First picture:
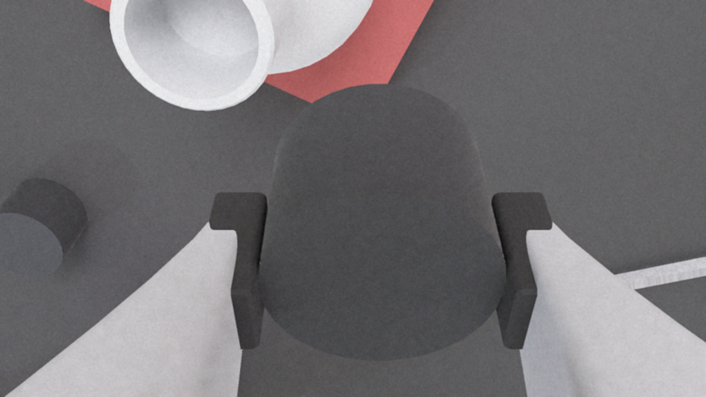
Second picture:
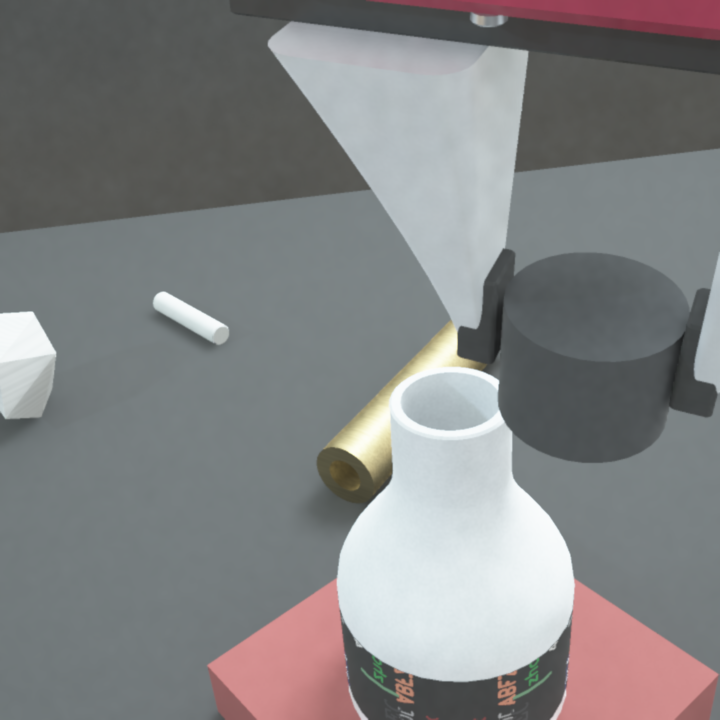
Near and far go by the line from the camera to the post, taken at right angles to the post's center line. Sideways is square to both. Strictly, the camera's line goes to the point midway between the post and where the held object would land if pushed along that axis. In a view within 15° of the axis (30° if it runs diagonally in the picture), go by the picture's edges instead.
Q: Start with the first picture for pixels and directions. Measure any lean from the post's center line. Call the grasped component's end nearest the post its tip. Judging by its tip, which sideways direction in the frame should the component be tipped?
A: Right
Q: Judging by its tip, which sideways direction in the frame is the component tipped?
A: Left
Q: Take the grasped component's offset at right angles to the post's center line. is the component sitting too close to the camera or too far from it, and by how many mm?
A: too far from the camera, 2.1 mm
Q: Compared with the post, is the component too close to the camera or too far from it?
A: Too far
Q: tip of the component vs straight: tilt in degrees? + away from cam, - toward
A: -4°
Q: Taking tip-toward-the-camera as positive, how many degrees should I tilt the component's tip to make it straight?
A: -4 degrees
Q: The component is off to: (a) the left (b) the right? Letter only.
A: b
